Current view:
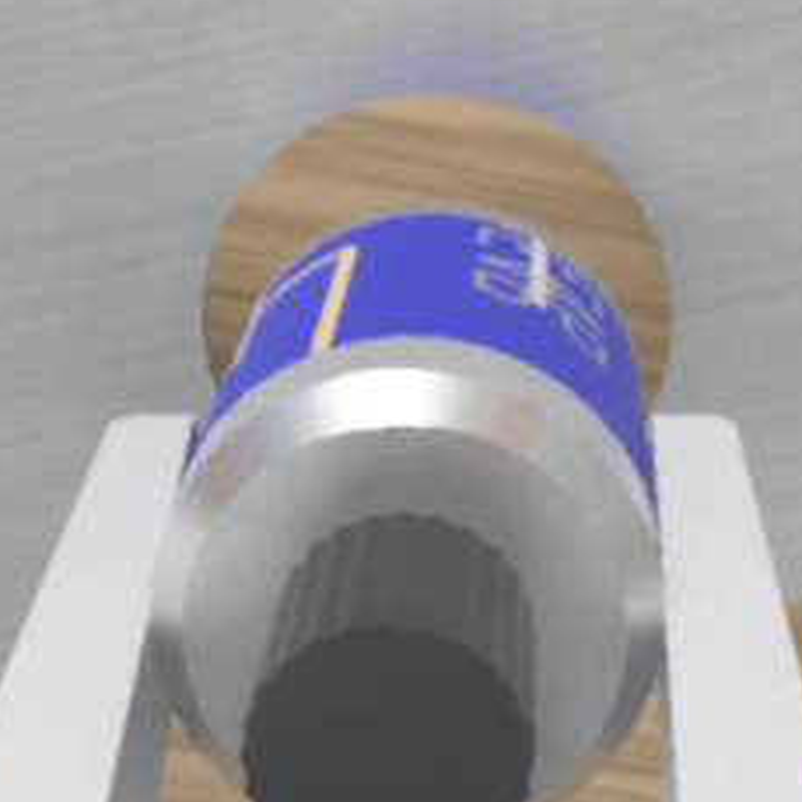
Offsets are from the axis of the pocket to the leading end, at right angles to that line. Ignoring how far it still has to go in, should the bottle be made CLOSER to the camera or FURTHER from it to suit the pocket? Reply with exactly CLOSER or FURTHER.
CLOSER
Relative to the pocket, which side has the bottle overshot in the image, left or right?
Right
